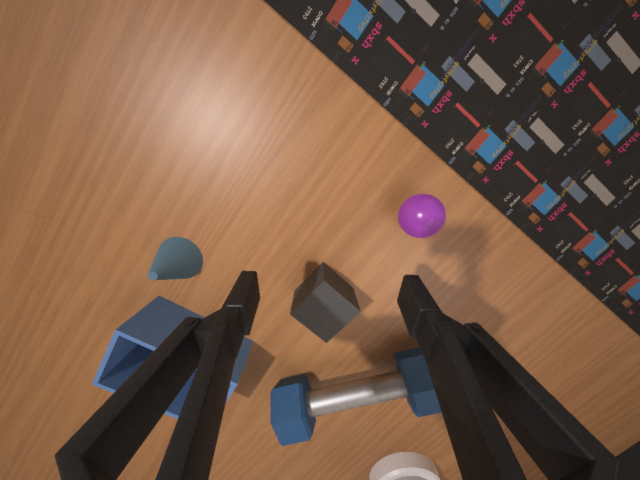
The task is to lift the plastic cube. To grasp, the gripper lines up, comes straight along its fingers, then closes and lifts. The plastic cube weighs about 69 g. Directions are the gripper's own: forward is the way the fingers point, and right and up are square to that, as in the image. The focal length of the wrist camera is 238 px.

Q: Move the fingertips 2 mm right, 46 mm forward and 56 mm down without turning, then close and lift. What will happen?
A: It's held firmly, and lifts cleanly.
